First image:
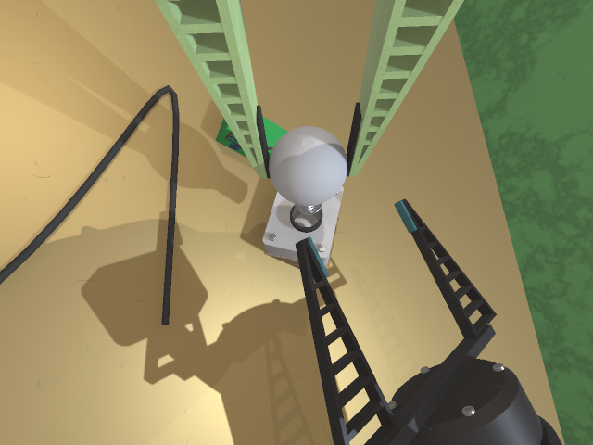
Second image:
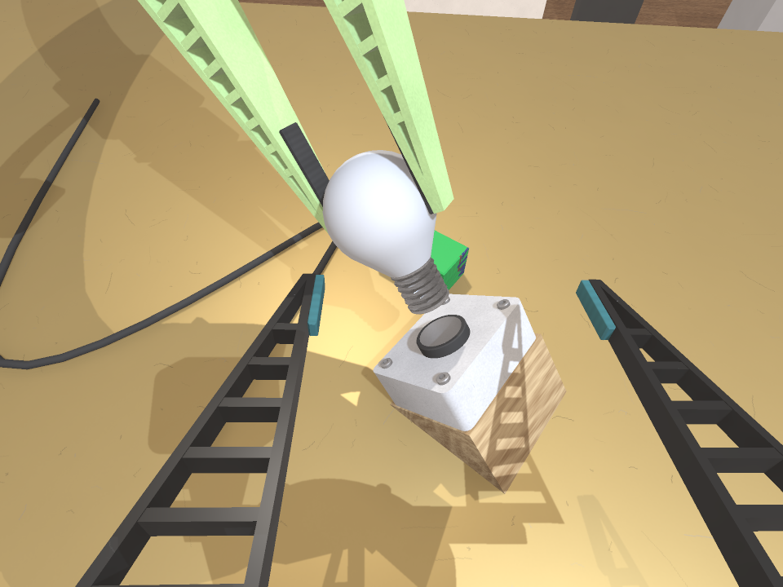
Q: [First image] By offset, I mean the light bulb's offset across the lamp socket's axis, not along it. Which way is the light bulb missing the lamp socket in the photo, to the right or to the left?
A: It's missing it to the right.
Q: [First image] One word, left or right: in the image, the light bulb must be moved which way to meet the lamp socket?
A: left
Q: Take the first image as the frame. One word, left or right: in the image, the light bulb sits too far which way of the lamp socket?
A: right
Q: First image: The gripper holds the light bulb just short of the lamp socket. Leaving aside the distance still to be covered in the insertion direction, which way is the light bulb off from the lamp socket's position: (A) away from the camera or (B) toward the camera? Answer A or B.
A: A
